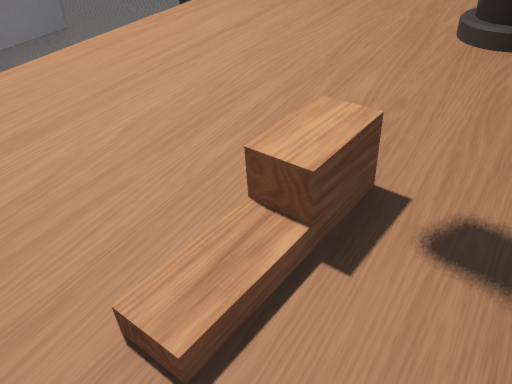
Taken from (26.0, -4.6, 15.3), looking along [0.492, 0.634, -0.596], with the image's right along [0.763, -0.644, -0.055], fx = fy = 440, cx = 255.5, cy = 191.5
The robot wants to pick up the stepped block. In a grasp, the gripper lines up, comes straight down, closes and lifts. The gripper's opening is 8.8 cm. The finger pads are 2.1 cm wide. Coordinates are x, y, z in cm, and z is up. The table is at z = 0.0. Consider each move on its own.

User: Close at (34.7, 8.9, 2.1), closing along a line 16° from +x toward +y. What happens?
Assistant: A finger hits the stepped block on the way in.

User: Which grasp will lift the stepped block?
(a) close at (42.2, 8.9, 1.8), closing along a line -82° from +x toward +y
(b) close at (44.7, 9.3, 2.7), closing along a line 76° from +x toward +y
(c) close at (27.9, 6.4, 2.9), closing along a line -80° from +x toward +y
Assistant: (a)

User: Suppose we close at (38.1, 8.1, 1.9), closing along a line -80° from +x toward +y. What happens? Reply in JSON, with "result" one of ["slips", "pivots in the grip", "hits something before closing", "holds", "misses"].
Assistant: {"result": "holds"}
